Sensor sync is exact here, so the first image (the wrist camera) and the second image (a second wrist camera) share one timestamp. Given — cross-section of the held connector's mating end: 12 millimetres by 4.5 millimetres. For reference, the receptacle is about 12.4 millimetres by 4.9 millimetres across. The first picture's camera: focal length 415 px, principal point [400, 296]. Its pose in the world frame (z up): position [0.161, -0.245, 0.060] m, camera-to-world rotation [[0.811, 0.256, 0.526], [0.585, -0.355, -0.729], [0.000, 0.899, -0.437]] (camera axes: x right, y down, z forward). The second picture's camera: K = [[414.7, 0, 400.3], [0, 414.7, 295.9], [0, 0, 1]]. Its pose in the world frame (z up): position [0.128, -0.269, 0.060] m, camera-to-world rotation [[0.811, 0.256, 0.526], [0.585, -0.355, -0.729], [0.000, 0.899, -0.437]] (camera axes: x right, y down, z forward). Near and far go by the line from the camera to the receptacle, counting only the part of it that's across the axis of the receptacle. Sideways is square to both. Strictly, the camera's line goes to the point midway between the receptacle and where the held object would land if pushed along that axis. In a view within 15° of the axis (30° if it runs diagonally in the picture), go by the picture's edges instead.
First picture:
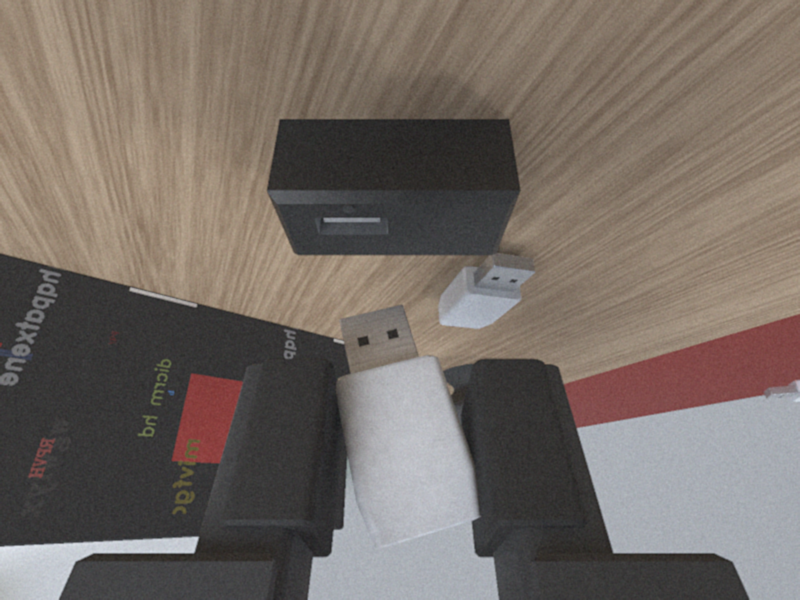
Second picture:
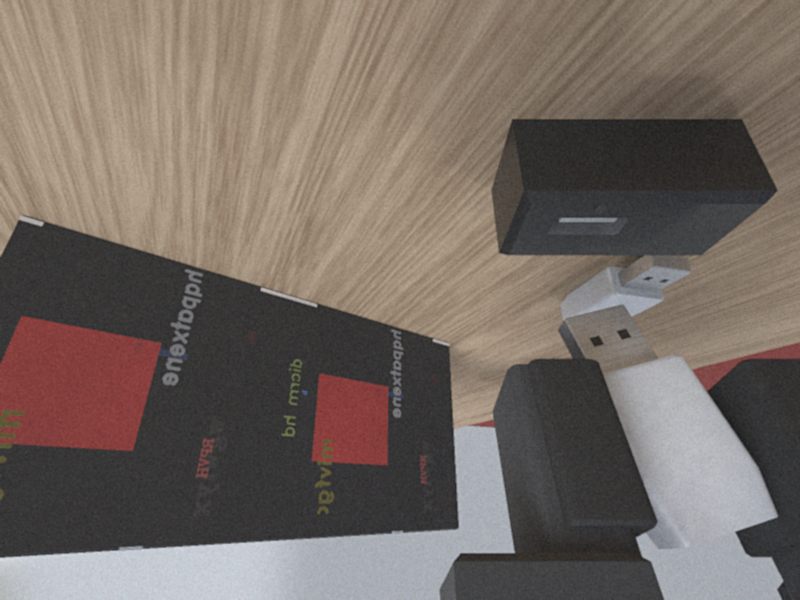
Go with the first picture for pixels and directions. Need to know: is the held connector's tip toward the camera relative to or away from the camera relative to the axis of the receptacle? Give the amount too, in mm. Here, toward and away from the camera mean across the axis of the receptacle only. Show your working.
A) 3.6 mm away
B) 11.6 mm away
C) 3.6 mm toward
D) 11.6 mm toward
The first picture: tip at [371, 316], receptacle at [352, 226]
The second picture: tip at [589, 316], receptacle at [587, 226]
Let g be the gap along the axis, d the offset away from the first picture's camera, and s the offset to the right in the first picture
s ≈ 4.3 mm
In the first picture it looks 16.3 mm out along the axis: 0.82 g + 0.58 d - 0.02 s = 16.3
In the second picture it looks -3.1 mm across the axis (right is positive): -0.57 d + 0.82 s = -3.1
Solving: g = 11.8 mm, d = 11.6 mm
Final answer: B
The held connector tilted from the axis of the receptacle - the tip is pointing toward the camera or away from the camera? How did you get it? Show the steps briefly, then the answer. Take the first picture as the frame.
If it were straight, the held connector would be seen about 67° from end-on
It's seen about 60° from end-on
Its tail end leans 67 - 60 = 7° toward the camera, so its tip points away from the camera
Final answer: Away
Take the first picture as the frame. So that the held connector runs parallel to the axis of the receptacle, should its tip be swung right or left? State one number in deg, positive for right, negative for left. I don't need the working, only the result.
14
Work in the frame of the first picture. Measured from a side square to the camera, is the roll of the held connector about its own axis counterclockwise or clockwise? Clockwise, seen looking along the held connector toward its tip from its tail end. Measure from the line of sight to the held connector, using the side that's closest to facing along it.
Clockwise
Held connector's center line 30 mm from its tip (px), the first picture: [415, 484]
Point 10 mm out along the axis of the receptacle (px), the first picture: [349, 277]
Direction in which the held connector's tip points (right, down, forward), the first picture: [-0.26, -0.82, 0.52]
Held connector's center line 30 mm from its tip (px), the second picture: [688, 484]
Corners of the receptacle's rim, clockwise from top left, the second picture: [556, 218], [629, 218], [616, 234], [547, 234]
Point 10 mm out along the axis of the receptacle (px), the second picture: [599, 277]
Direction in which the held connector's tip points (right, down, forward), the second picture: [-0.26, -0.82, 0.52]
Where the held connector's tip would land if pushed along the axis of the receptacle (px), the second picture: [577, 262]
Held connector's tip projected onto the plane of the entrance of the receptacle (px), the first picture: [373, 262]
